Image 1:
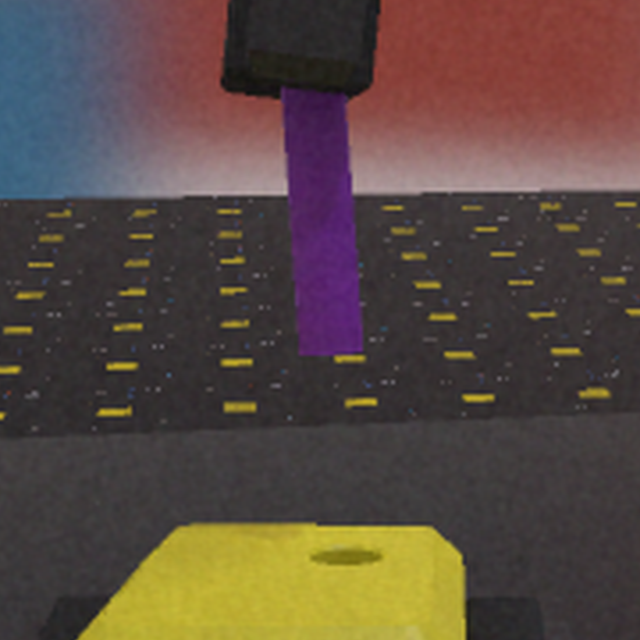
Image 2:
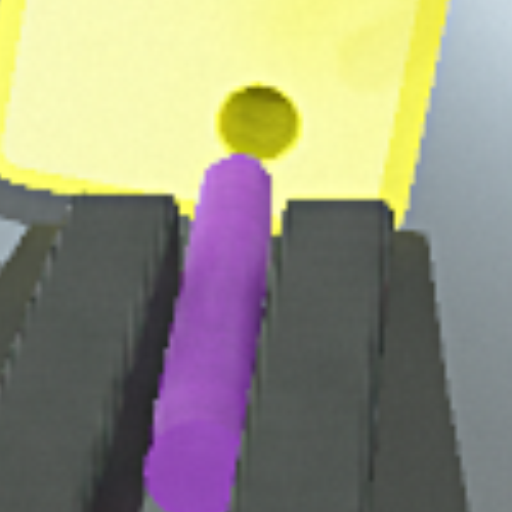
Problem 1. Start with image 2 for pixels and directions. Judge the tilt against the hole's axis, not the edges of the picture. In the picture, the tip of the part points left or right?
left

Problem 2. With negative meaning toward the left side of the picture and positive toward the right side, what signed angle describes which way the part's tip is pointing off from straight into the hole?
-3°

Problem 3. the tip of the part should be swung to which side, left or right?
right

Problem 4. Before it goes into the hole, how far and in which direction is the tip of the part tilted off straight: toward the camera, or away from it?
4° away from the camera

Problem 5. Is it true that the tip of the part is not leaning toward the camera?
Yes

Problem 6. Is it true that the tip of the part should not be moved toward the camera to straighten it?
No

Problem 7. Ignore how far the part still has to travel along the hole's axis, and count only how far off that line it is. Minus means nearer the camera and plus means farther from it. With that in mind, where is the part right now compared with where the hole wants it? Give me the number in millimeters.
-1.2 mm

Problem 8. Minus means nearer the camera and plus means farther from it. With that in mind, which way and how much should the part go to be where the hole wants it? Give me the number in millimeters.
+1.2 mm

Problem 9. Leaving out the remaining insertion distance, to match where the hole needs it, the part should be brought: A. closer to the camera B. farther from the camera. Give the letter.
B
